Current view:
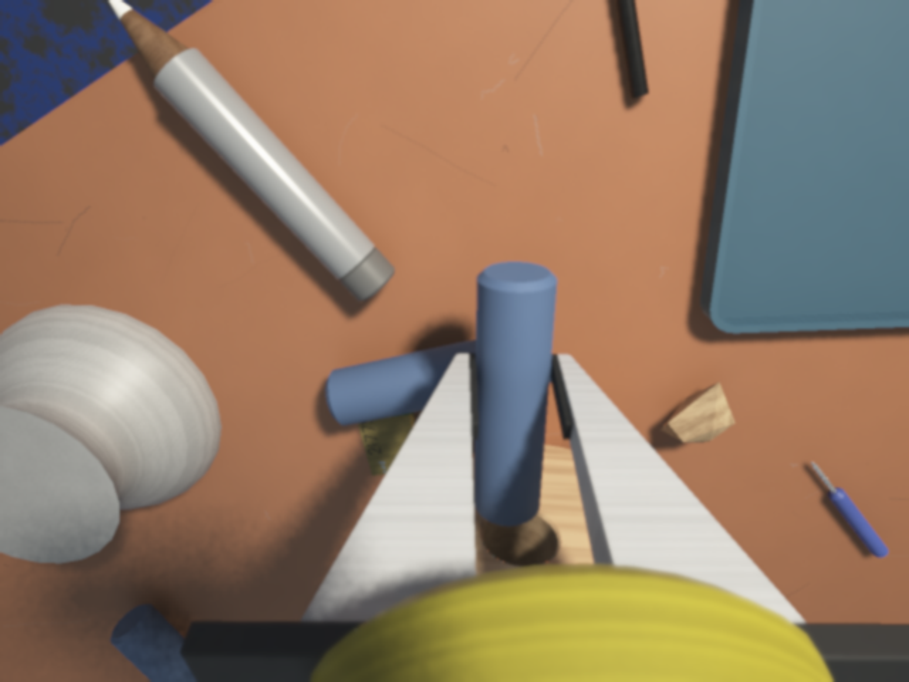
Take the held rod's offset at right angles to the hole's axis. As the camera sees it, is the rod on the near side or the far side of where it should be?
the far side
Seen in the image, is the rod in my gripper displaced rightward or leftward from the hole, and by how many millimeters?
Leftward, 5.6 mm
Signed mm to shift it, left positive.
-5.6 mm
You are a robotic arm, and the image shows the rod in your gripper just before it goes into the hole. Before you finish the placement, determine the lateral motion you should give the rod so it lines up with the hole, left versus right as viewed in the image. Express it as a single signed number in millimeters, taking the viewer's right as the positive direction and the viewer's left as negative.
+5.6 mm
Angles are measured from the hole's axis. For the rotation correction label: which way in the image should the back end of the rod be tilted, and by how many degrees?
Right, 3°
